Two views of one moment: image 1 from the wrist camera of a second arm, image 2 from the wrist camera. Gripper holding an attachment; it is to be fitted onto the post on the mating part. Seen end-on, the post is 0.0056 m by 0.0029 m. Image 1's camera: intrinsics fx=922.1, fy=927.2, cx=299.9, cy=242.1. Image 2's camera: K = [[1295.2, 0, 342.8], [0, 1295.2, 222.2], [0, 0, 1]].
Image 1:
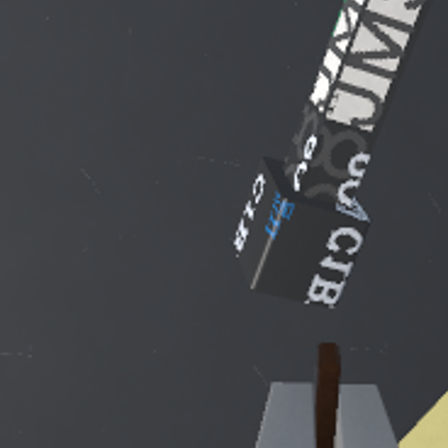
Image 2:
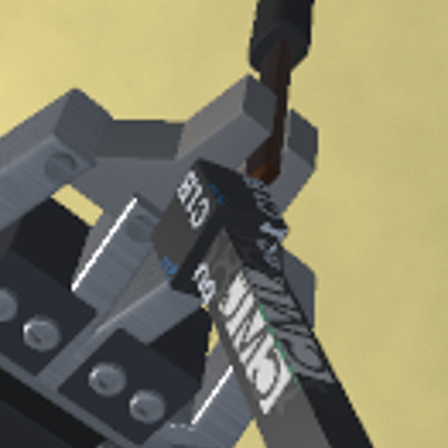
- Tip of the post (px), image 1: (329, 352)
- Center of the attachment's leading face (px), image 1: (281, 274)
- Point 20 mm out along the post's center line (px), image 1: (339, 218)
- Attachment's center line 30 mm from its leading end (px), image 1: (375, 31)
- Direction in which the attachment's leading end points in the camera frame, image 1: [-0.34, 0.88, 0.34]
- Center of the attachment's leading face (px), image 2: (207, 209)
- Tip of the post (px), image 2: (260, 182)
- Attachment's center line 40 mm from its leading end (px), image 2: (299, 405)
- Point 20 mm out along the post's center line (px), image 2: (250, 256)
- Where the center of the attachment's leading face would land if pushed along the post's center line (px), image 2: (216, 163)
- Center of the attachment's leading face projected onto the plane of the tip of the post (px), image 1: (278, 361)

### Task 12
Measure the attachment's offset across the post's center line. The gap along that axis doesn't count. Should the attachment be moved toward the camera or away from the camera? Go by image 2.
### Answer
away from the camera

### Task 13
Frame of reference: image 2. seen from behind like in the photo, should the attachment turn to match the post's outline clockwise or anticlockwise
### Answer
clockwise

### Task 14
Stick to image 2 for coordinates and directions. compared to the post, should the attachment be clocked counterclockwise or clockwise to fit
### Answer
clockwise

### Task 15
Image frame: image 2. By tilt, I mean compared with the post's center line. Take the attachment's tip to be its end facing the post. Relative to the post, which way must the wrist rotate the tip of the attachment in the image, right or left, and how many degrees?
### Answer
Right, 20 degrees

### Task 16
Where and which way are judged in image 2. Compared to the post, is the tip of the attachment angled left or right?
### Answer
Left.

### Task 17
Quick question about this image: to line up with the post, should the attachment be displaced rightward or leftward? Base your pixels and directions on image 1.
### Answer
It should be displaced rightward.

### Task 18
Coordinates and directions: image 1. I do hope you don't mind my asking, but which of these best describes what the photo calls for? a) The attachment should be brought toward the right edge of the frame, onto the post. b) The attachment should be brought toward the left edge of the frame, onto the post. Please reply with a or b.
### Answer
a
